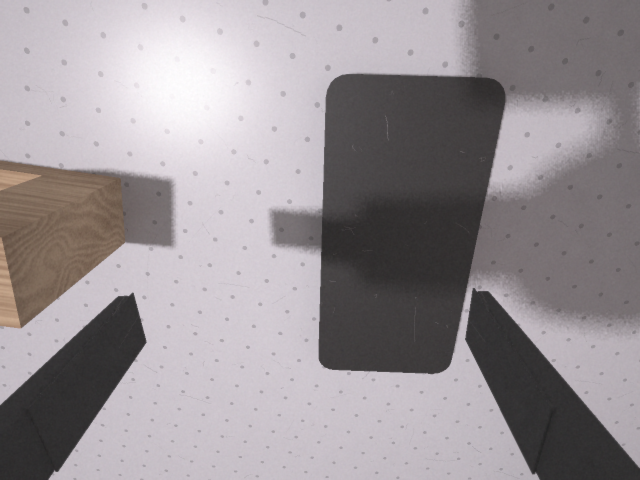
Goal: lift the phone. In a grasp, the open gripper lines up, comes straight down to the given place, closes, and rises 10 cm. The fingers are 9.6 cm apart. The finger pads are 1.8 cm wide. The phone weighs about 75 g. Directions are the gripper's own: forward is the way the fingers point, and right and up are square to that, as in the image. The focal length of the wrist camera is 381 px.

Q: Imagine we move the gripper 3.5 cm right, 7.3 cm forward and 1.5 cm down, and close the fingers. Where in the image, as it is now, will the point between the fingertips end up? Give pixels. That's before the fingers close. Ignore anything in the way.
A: (386, 252)

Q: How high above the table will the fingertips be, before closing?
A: 0.5 cm

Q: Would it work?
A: Yes.

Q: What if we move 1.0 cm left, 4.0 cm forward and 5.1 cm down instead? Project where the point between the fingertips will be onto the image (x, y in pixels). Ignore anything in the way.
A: (292, 360)

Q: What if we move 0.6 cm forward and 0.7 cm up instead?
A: (302, 285)

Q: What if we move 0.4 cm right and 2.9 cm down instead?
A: (319, 391)

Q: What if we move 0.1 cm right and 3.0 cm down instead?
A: (308, 394)

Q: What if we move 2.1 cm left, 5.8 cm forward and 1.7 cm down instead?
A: (265, 273)

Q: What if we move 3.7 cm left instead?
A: (176, 317)
